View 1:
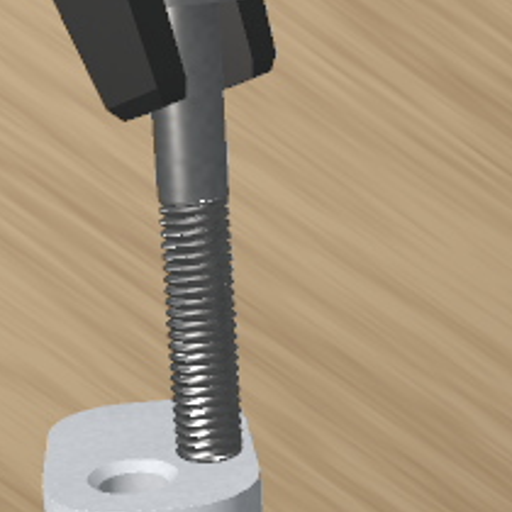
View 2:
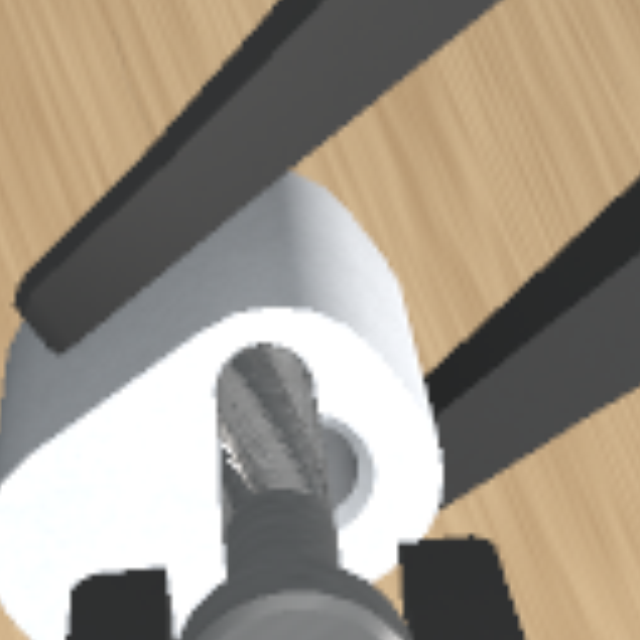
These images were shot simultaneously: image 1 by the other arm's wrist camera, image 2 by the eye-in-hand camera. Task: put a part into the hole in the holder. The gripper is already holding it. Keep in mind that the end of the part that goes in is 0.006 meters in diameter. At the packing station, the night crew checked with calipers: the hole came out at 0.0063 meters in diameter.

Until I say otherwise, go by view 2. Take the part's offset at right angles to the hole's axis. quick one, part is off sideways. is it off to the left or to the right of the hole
to the left
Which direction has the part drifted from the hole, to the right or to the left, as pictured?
It has drifted to the left.
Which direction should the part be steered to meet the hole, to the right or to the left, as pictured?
It should be steered to the right.
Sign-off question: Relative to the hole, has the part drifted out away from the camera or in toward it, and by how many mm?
In toward the camera, 7 mm
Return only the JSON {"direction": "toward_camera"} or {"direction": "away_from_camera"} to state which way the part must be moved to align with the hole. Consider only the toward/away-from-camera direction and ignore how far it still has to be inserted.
{"direction": "away_from_camera"}
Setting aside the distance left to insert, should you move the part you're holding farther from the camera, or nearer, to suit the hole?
Farther
